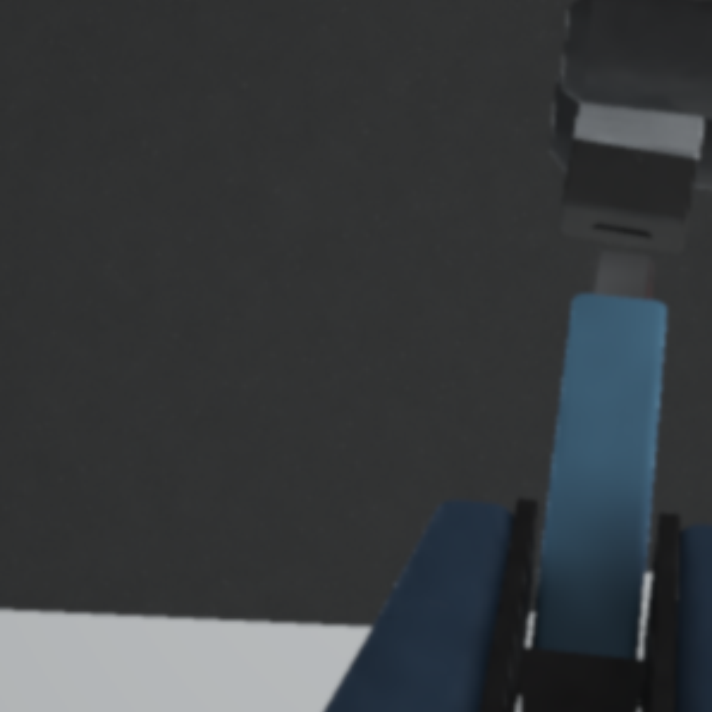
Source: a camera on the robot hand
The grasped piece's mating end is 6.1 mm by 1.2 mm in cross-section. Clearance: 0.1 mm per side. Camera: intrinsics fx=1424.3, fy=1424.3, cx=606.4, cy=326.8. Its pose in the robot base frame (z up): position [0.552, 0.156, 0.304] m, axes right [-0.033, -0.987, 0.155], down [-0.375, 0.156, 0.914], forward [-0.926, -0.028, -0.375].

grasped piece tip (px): (624, 256)
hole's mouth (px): (622, 230)
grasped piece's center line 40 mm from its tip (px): (585, 639)
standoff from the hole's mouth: 3.2 mm
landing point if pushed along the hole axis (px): (629, 227)
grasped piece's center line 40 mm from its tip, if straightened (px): (551, 662)
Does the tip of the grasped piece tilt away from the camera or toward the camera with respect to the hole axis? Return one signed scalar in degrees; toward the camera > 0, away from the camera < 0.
-13
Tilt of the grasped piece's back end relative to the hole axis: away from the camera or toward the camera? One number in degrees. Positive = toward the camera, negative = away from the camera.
13
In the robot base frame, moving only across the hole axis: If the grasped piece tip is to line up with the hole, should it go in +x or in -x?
-x
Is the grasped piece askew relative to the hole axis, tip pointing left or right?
left
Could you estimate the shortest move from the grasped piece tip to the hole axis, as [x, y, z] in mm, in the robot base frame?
[-0.9, 0.8, -0.3]
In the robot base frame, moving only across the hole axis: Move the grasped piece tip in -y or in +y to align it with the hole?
+y
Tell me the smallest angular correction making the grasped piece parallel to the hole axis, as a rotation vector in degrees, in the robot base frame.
[-5, -12, 4]
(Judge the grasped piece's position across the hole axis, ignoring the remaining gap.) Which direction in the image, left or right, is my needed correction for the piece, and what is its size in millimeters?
Left, 0.7 mm
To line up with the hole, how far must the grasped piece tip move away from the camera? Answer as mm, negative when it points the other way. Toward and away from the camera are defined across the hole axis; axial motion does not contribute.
1.0
